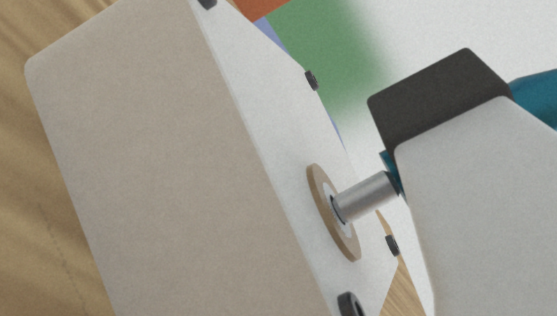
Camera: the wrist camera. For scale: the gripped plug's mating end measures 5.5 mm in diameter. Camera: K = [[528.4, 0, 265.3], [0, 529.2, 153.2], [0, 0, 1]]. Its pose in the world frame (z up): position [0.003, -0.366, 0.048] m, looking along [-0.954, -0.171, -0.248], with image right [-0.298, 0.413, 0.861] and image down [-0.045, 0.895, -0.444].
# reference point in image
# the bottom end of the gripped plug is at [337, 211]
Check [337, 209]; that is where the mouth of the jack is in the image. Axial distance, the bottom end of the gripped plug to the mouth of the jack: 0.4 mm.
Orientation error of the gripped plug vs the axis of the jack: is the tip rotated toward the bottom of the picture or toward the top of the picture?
Down
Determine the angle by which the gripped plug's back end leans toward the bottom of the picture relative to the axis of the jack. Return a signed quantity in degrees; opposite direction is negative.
-3
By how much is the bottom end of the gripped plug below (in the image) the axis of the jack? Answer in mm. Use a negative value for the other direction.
0
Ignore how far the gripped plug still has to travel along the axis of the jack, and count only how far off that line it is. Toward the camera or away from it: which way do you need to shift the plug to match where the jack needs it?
Away
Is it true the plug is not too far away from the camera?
Yes
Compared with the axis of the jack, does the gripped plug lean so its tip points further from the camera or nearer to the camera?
Nearer
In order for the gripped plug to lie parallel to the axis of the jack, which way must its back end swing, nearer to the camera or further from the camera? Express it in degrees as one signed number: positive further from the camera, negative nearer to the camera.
-6
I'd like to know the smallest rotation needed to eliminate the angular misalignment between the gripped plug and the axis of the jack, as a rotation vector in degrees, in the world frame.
[-3, 6, 0]
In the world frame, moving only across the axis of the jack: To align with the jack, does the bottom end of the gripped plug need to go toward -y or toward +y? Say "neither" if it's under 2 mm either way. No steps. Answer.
neither
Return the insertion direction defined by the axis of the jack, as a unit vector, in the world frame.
[0.00, 0.00, -1.00]
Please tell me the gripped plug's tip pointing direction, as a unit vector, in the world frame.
[0.10, 0.05, -0.99]
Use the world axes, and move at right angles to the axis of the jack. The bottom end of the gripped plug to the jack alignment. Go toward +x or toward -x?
-x
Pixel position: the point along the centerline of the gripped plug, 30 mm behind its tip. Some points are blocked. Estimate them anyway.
[497, 126]
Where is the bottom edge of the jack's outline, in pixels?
[344, 225]
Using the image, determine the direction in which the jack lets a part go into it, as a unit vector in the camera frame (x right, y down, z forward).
[-0.86, 0.44, 0.25]
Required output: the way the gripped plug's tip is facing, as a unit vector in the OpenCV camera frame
[-0.86, 0.48, 0.14]
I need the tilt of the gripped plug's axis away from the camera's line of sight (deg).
86 degrees
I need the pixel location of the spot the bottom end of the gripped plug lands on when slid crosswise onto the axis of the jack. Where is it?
[339, 209]
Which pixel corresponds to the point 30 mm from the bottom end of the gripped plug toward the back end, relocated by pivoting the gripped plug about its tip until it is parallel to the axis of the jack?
[506, 133]
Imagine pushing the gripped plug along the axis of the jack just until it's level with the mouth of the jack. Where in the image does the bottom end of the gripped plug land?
[335, 212]
